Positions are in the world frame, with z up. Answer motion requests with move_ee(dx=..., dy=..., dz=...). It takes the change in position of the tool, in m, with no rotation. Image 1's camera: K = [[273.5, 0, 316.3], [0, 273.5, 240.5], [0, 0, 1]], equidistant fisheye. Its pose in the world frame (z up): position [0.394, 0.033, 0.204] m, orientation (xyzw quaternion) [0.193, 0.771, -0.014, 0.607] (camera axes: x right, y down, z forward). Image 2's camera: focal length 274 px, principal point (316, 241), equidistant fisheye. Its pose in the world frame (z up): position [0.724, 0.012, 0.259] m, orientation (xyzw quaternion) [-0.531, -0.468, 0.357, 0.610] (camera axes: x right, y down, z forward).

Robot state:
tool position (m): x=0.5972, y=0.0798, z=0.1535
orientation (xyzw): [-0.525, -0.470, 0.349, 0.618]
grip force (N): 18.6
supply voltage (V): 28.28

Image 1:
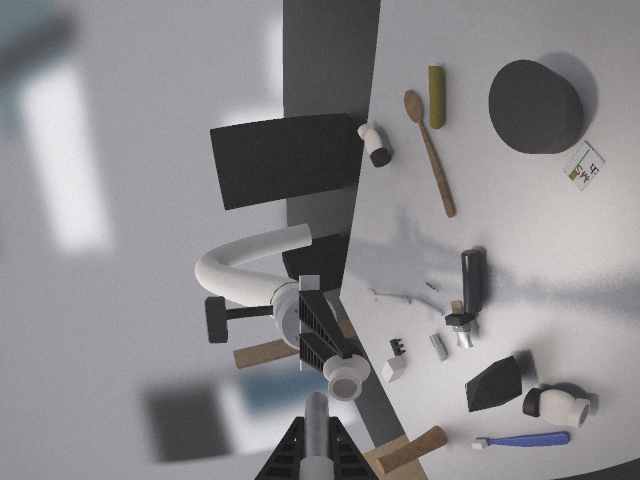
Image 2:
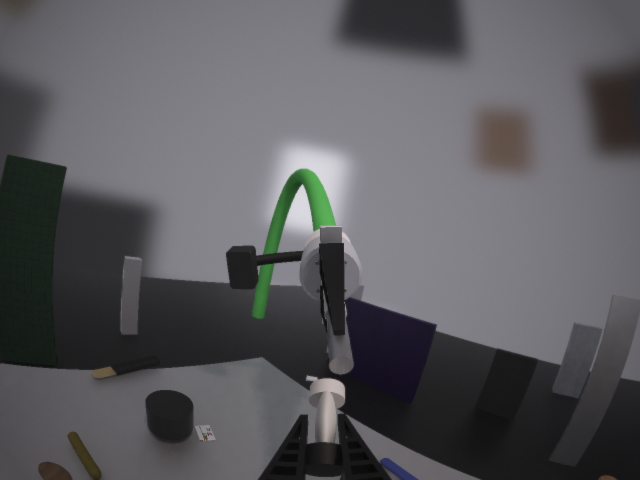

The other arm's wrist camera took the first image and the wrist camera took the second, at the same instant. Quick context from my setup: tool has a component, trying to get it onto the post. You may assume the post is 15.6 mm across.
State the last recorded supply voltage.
28.28 V
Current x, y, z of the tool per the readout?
x=0.5972, y=0.0798, z=0.1535
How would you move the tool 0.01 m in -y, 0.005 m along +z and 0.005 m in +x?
move_ee(dx=0.0050, dy=-0.0100, dz=0.0050)
